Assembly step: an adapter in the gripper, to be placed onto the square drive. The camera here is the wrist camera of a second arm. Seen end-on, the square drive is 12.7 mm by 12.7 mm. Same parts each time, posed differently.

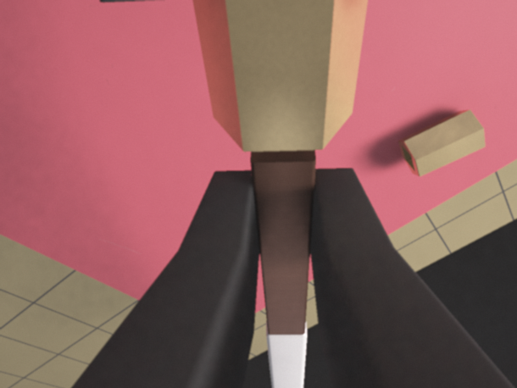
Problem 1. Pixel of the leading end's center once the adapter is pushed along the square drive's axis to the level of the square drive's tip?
(282, 143)

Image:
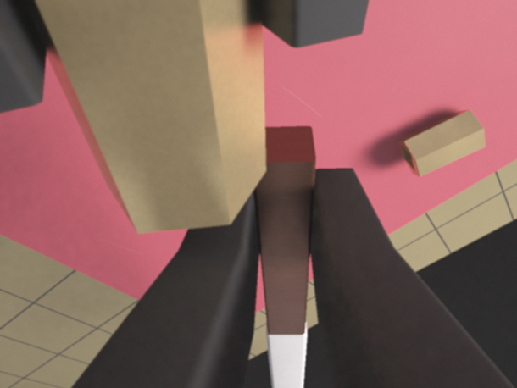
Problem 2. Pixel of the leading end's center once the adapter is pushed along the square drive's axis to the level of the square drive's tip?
(191, 192)

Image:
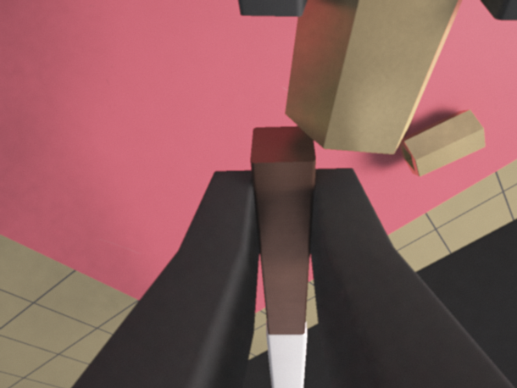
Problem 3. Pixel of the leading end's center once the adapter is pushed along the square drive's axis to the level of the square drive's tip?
(346, 128)

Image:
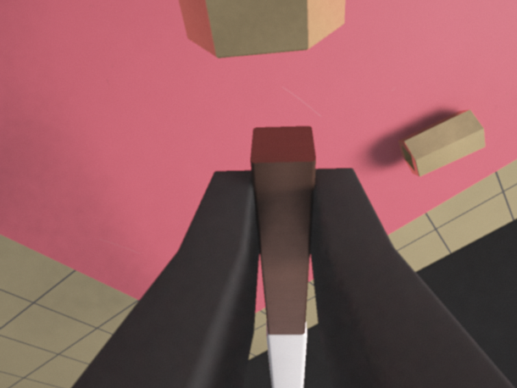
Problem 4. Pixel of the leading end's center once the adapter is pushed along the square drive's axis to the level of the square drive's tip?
(269, 135)

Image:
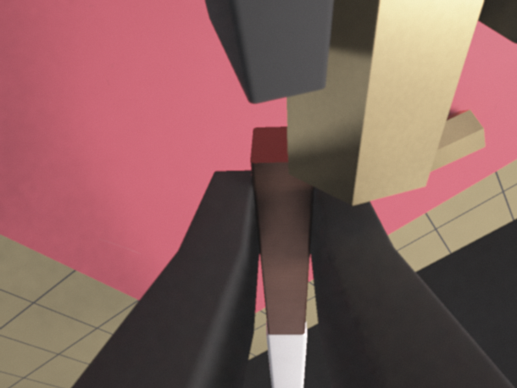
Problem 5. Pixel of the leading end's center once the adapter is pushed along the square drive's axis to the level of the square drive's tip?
(355, 162)

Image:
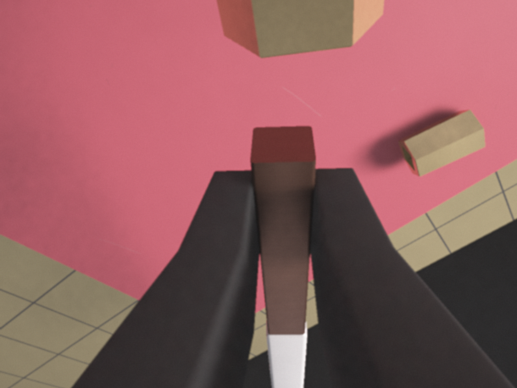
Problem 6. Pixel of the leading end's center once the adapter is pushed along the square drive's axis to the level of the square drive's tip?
(299, 134)

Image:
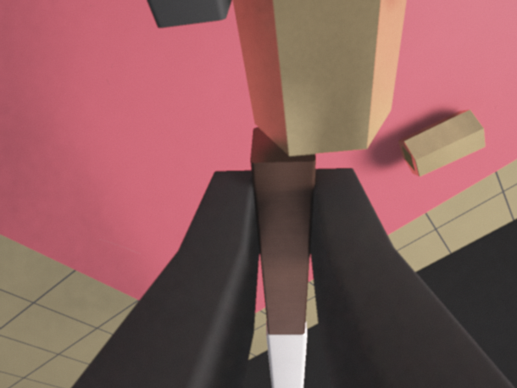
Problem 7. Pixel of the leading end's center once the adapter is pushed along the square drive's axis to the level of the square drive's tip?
(320, 138)

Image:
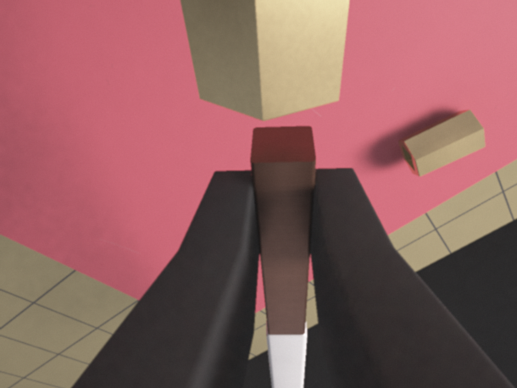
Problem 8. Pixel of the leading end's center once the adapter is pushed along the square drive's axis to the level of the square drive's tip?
(274, 143)
